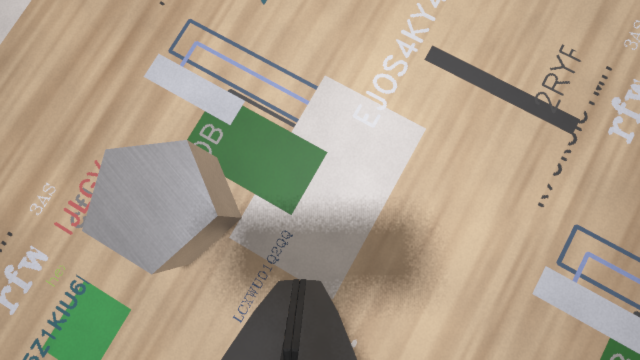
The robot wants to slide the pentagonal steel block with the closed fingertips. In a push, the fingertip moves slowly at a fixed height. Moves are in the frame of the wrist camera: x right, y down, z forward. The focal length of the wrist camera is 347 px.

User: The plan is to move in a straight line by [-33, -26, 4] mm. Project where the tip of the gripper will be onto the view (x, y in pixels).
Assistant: [199, 205]

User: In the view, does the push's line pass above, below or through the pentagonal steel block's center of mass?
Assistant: Above it

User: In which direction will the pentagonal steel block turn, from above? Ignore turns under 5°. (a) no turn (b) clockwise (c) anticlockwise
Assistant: c

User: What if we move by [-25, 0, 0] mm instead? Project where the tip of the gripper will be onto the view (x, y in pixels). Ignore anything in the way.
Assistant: [220, 288]

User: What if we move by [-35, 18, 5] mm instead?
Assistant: [195, 336]

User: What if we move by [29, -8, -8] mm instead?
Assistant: [397, 268]
